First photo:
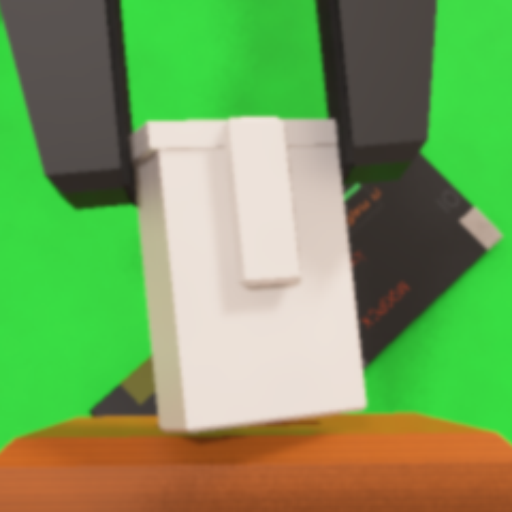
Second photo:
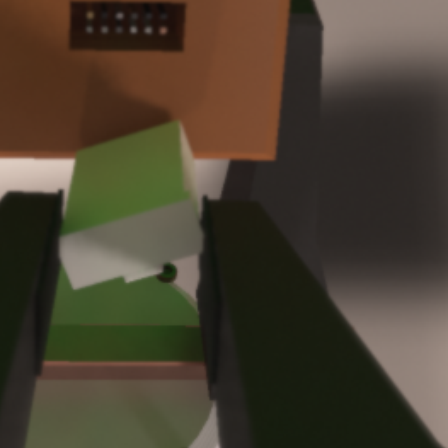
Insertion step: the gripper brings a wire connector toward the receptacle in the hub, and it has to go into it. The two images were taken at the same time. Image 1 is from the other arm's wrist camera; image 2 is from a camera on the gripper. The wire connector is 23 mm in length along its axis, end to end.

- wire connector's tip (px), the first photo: (263, 421)
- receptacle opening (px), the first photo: (238, 423)
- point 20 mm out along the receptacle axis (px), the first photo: (236, 214)
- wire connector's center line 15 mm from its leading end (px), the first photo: (243, 232)
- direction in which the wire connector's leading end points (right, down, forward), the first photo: [0.10, 0.99, -0.06]
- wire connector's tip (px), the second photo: (135, 155)
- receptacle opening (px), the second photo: (127, 26)
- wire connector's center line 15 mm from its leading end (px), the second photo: (132, 209)
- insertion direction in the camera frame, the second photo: [-0.07, -0.30, 0.95]
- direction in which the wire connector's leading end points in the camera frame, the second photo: [0.03, -0.29, 0.96]
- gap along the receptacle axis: 1.1 mm
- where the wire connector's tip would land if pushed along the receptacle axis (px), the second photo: (134, 151)
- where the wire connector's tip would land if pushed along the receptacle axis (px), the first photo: (263, 435)

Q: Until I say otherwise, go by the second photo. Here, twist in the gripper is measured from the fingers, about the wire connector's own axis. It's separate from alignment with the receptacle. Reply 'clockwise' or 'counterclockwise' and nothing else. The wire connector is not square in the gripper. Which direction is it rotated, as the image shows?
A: counterclockwise

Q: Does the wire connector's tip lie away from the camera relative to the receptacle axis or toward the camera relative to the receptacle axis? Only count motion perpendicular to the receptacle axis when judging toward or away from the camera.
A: away

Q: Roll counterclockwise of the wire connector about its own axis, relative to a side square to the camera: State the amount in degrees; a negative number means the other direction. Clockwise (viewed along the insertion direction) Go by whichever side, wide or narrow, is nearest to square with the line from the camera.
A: 22

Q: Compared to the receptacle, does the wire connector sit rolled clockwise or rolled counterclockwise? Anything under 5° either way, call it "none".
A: counterclockwise

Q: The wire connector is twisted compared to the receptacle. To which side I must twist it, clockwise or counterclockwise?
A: Clockwise

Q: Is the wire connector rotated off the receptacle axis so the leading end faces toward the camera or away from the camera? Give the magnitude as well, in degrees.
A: 1° away
